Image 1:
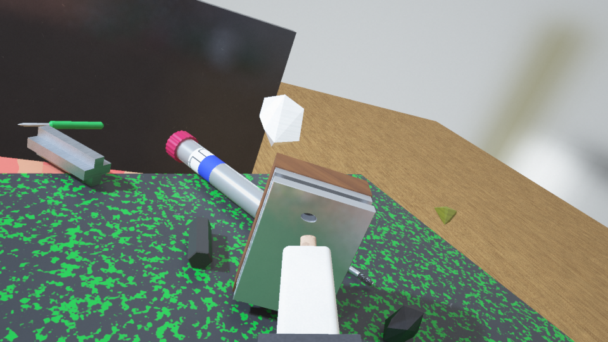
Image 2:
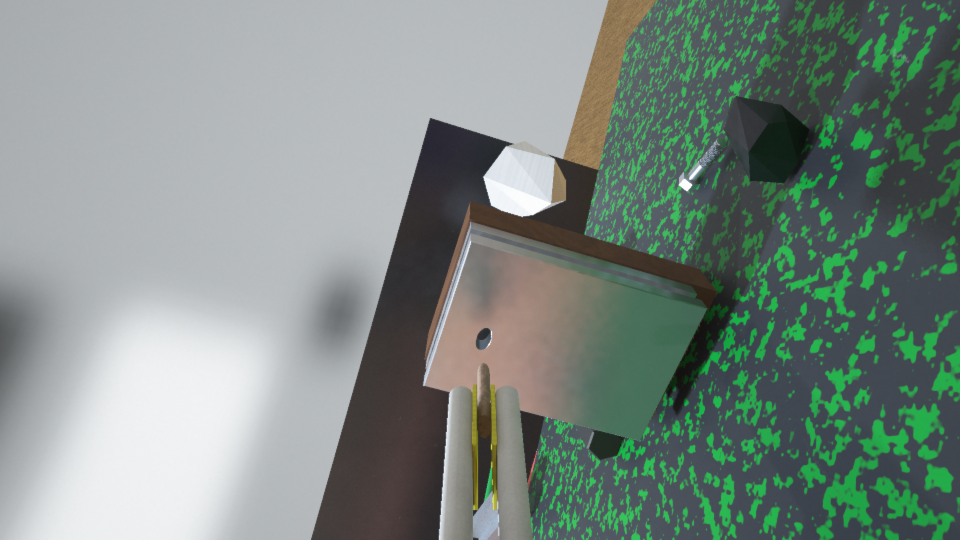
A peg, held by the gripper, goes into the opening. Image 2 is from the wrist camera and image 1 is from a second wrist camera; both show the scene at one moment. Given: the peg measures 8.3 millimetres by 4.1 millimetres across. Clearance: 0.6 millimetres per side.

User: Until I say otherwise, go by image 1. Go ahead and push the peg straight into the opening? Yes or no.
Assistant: No. Twist the peg 18 degrees clockwise, as seen from its back end. Shift the peg 0.6 mm right. Then push it straight in.
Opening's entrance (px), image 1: [308, 217]
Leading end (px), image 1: [308, 238]
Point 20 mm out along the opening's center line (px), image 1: [309, 236]
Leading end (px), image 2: [483, 373]
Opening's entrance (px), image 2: [483, 339]
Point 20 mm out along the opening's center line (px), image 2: [484, 369]
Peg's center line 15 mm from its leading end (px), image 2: [483, 400]
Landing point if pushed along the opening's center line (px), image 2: [483, 340]
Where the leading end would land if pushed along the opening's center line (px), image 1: [307, 217]
